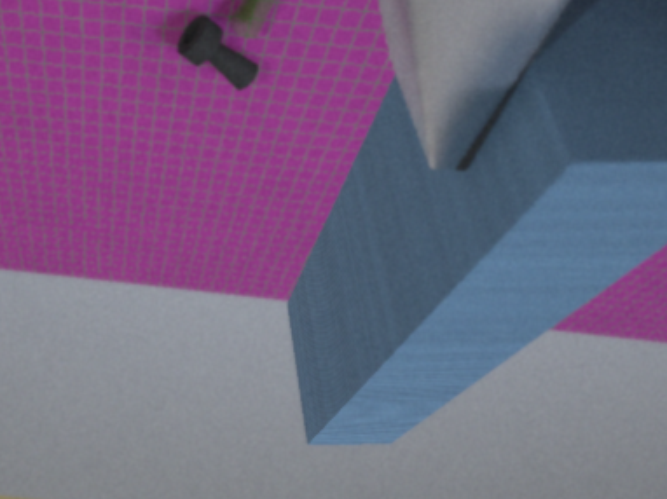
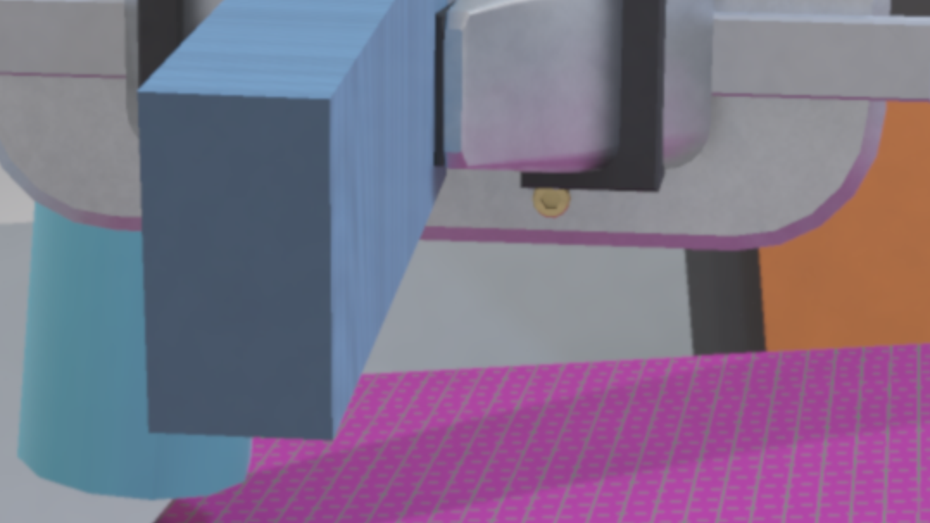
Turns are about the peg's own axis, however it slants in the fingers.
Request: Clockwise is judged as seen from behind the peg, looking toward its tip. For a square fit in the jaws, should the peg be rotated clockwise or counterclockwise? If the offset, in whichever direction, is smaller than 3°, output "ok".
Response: ok

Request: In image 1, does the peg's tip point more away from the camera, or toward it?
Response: Away

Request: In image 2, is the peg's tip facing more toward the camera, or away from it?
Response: Toward
